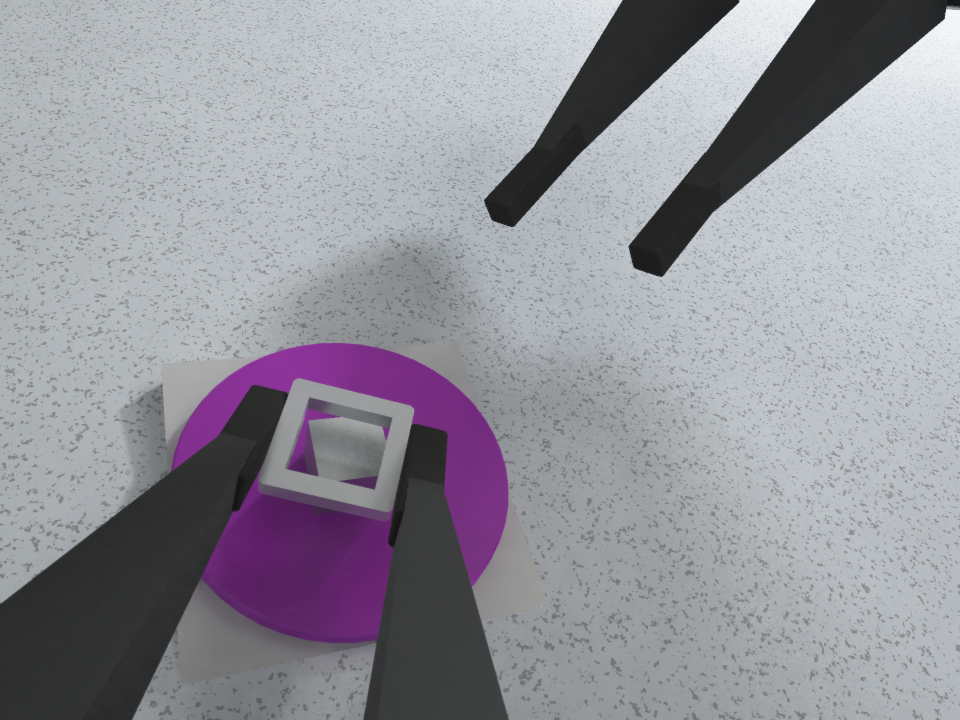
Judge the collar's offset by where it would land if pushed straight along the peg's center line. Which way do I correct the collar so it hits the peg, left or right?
right
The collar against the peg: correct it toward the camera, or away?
away
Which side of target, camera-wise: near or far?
Near.
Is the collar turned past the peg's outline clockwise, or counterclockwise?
clockwise
